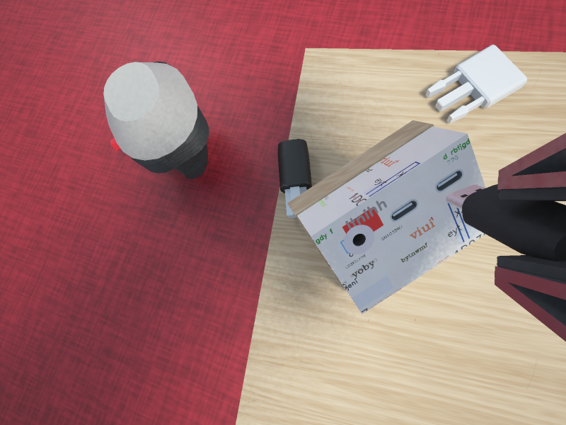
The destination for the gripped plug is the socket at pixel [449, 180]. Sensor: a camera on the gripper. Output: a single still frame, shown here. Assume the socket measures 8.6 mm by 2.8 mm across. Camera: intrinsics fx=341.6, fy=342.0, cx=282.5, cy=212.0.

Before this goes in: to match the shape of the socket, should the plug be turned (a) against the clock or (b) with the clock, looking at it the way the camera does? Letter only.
a
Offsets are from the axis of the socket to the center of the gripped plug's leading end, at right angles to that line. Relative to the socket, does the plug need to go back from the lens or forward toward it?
Back from the lens, 13.5 mm.
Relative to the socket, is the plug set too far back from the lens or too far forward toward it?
Too far forward toward the lens, 13.5 mm.
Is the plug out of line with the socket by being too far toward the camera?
Yes
